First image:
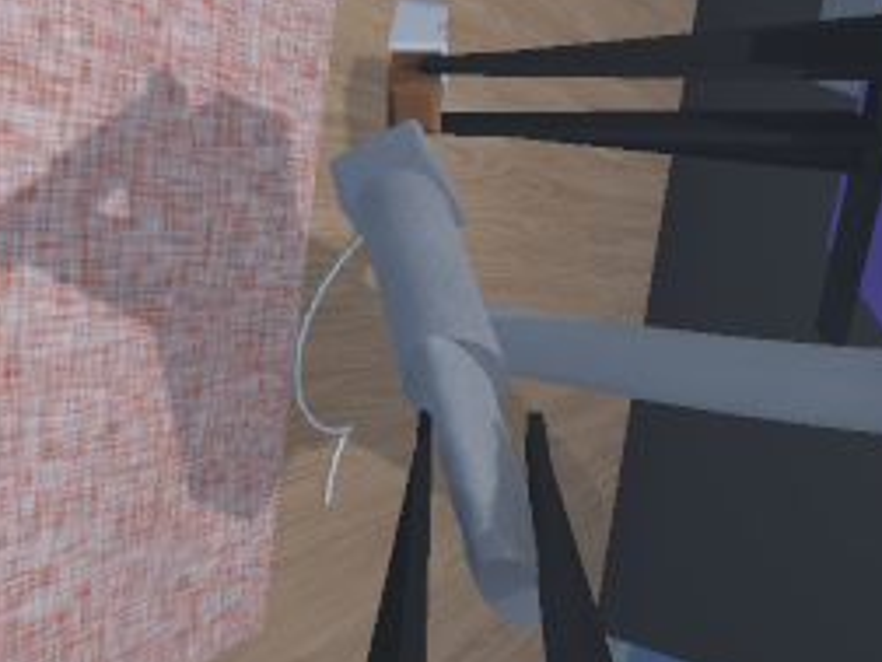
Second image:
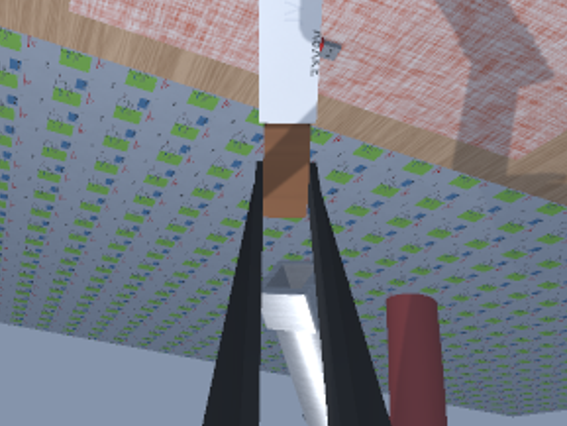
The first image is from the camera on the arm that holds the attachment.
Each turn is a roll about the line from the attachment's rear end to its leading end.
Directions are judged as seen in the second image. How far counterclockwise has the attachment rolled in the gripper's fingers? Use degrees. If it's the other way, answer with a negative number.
-24

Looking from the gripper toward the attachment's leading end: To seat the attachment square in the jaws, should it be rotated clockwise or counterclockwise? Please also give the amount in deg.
24° clockwise

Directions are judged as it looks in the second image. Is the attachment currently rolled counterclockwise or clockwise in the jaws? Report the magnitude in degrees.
24° clockwise
